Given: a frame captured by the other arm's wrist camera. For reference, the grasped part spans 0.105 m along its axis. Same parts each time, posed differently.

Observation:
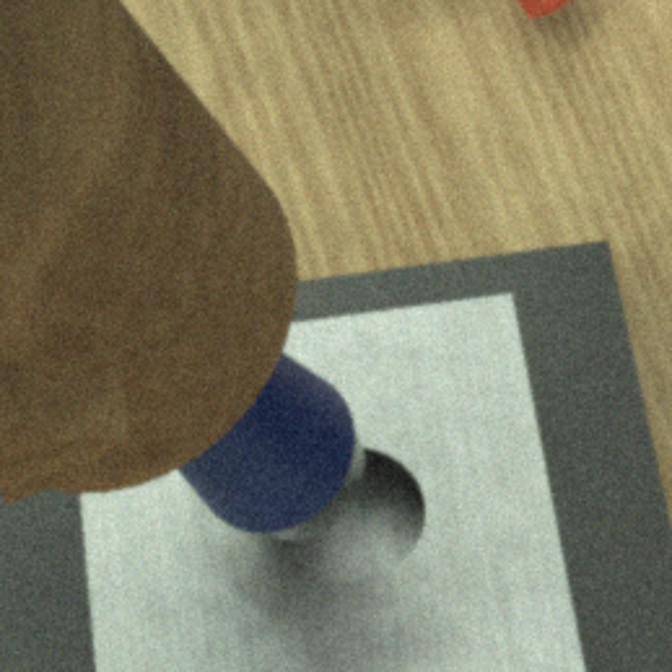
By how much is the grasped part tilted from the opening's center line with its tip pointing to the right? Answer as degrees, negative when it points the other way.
+18
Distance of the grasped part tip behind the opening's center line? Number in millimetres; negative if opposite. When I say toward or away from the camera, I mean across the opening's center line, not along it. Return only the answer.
+3

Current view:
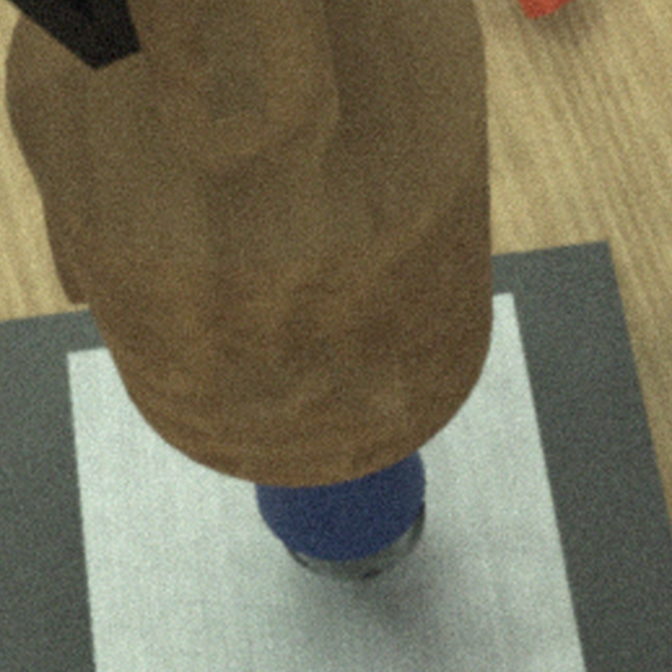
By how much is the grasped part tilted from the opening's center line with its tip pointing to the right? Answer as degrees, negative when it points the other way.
+1
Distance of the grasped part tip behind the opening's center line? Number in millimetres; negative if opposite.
0

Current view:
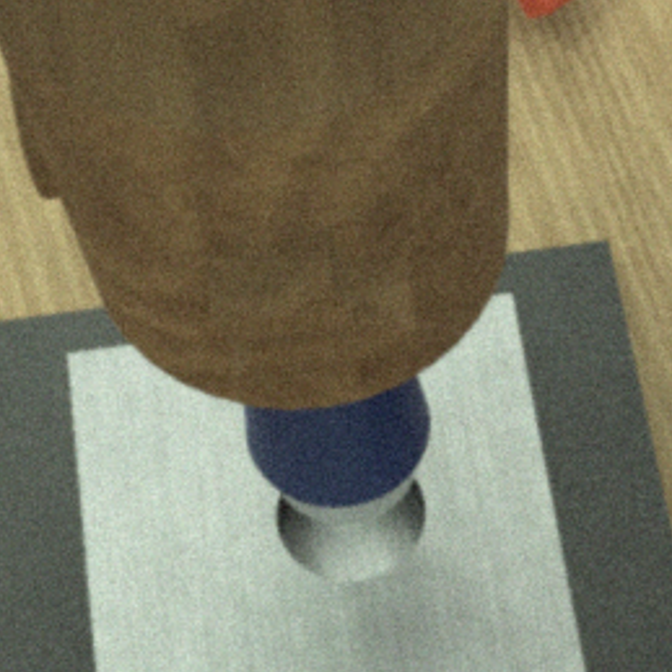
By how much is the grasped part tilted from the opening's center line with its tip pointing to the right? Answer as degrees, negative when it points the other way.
0
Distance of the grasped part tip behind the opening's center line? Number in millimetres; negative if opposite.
-2

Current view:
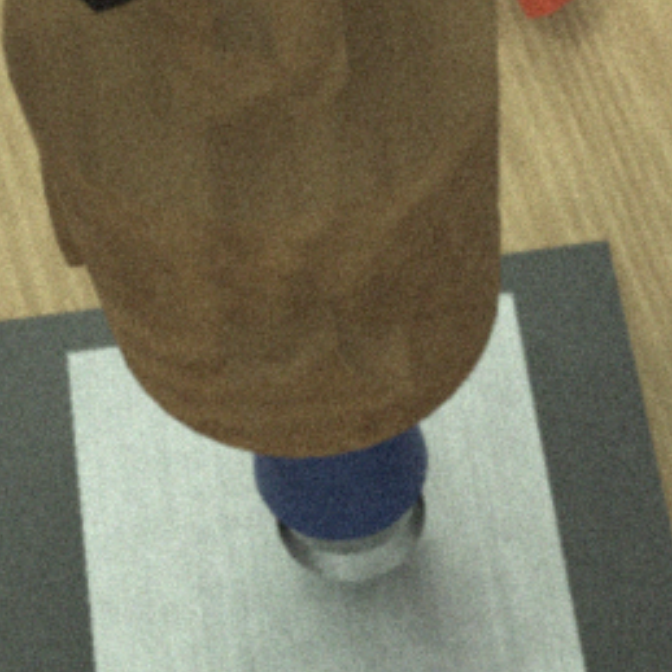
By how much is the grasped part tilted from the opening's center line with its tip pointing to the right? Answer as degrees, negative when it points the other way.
0
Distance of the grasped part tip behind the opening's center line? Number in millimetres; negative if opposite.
0

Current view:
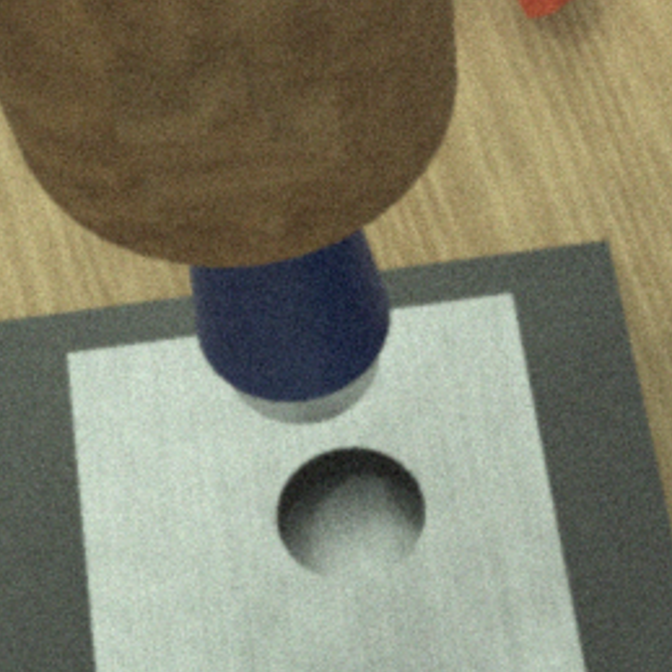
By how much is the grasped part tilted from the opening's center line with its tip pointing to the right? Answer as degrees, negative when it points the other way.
+1
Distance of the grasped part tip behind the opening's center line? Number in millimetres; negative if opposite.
+5
